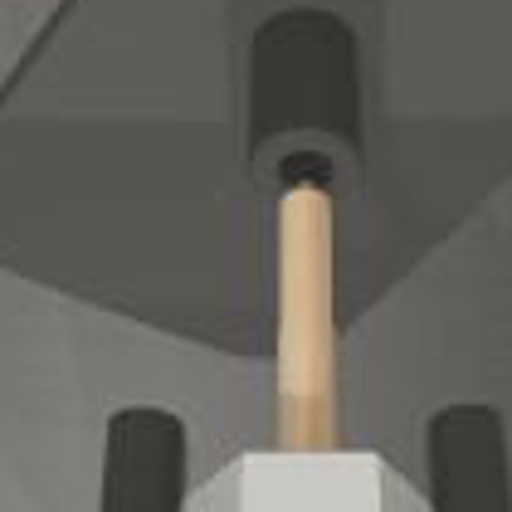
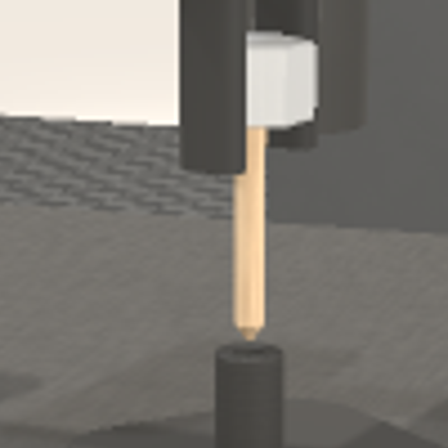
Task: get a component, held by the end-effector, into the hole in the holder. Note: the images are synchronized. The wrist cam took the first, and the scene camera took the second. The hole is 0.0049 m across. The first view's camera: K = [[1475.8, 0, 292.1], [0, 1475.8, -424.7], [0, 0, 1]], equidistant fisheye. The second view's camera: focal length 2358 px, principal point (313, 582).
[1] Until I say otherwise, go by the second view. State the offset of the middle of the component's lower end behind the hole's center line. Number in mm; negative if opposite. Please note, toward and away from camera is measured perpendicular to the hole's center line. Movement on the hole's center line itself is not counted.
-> 0.0
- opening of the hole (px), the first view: (305, 171)
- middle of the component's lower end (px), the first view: (305, 183)
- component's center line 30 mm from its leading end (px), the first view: (306, 463)
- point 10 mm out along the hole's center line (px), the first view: (306, 254)
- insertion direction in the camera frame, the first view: [0.00, -0.41, 0.91]
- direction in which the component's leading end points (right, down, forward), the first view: [0.00, -0.42, 0.91]
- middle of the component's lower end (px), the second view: (249, 340)
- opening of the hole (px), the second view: (249, 350)
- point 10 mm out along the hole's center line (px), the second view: (249, 286)
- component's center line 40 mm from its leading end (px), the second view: (251, 75)
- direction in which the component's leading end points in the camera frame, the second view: [-0.02, 0.94, 0.35]
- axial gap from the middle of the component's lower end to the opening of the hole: 1.6 mm
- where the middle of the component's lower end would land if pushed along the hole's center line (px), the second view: (249, 350)
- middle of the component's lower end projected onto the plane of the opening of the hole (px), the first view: (305, 171)
